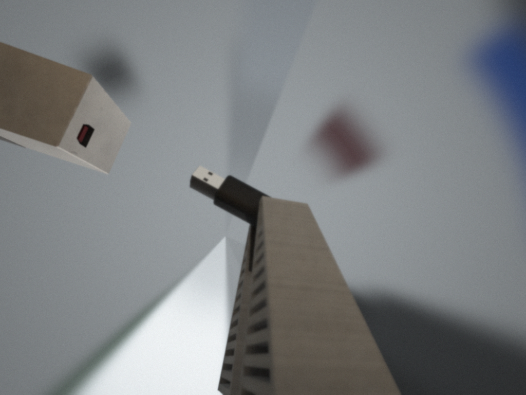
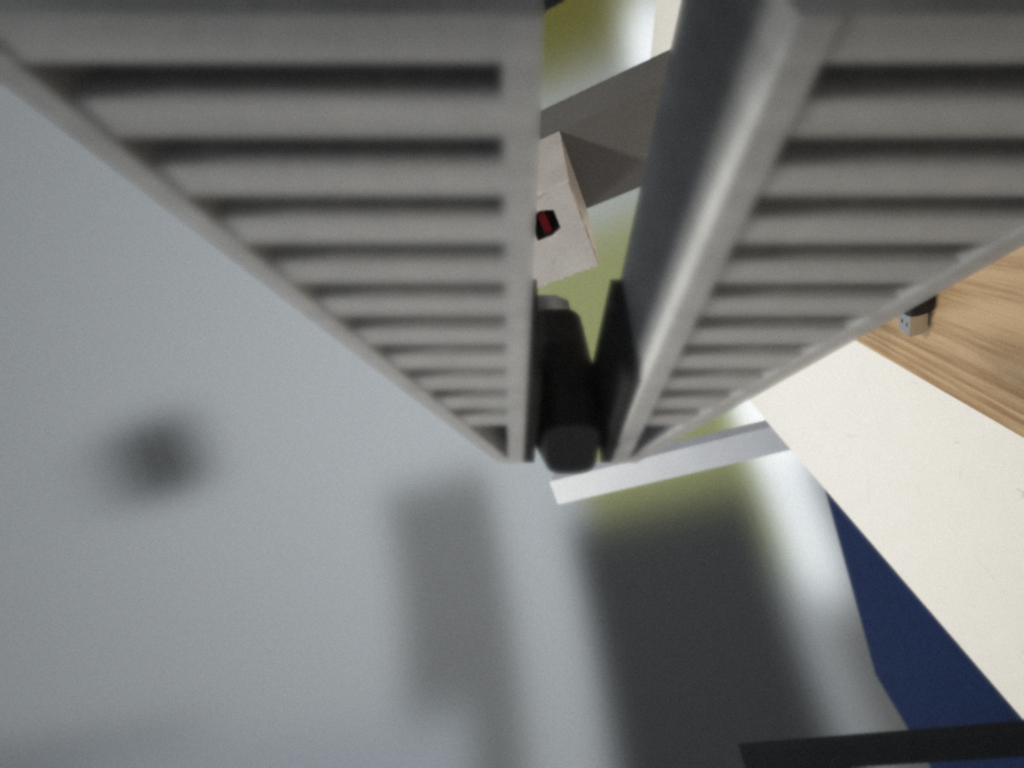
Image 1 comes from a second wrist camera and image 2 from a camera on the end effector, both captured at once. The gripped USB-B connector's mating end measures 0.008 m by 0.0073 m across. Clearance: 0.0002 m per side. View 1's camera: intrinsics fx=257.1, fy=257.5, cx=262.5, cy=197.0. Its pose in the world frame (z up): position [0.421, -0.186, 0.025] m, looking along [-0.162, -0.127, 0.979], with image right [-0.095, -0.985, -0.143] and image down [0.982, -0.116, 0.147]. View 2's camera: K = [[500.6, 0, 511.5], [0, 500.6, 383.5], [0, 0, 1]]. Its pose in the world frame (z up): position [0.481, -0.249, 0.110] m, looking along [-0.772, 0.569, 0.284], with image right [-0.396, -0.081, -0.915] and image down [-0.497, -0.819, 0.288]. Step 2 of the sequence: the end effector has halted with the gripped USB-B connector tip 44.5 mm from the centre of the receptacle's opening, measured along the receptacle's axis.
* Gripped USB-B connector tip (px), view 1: (195, 175)
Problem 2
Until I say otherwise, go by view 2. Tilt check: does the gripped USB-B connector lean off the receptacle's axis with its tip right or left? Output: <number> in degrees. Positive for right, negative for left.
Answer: -1
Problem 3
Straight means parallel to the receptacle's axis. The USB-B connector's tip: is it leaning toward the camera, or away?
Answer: away
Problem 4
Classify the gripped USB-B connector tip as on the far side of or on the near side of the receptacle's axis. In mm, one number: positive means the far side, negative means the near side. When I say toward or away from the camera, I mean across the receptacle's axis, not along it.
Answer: -1.2
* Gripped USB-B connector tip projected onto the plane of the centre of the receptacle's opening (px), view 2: (543, 220)
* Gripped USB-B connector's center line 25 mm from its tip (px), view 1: (249, 204)
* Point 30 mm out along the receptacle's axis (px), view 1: (160, 160)
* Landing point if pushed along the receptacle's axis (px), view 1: (84, 137)
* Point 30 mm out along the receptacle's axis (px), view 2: (550, 280)
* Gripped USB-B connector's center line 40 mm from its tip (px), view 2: (566, 415)
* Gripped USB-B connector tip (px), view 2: (551, 311)
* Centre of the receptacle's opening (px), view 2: (544, 223)
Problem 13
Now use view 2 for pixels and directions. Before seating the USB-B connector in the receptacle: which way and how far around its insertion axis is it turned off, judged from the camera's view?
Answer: clockwise 24°
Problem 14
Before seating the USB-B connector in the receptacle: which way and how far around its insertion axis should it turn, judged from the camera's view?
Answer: counterclockwise 24°
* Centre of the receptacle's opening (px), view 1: (85, 134)
